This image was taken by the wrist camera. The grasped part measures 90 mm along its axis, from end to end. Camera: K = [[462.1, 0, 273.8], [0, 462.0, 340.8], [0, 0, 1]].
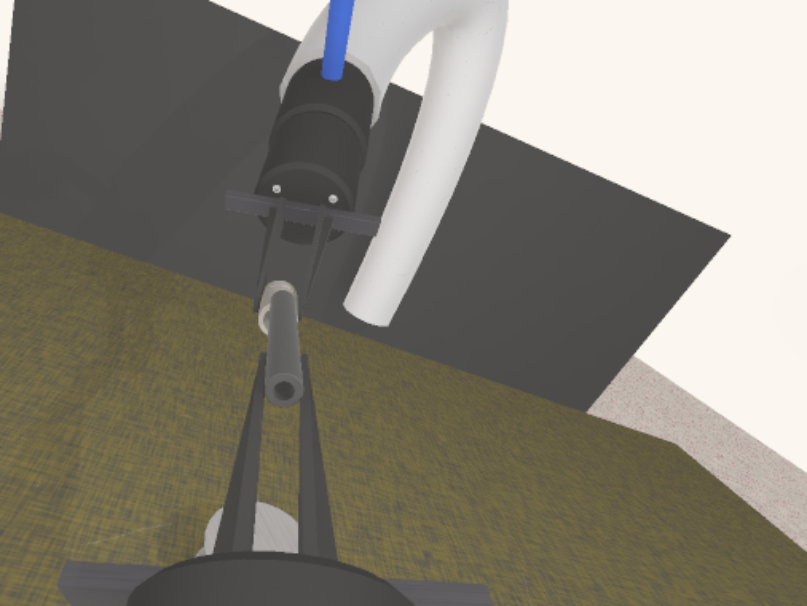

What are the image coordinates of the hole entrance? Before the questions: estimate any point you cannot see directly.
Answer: [277, 320]
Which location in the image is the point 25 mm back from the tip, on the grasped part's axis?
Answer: [282, 319]
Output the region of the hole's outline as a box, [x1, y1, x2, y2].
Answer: [263, 307, 292, 333]
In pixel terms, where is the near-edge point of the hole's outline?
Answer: [278, 307]
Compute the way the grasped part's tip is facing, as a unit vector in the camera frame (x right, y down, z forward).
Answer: [0.01, -0.38, 0.92]
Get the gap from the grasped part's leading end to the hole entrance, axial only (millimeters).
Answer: 2
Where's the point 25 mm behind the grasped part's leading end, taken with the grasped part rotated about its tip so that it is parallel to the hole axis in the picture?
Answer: [281, 324]
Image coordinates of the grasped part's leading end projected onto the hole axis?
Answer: [277, 323]
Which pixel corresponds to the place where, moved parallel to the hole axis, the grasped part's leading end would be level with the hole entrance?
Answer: [282, 300]
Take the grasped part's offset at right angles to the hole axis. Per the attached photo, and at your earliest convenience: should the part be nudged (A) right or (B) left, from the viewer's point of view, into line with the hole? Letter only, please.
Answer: B
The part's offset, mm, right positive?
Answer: 2 mm
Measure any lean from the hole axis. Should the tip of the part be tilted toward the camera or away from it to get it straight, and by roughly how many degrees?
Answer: Toward the camera, 6°
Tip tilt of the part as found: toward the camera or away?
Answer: As found, the tip is tilted 6° away from the camera.
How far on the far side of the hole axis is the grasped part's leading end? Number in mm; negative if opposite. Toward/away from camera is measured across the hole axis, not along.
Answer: -11
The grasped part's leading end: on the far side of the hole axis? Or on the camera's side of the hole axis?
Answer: Camera's side
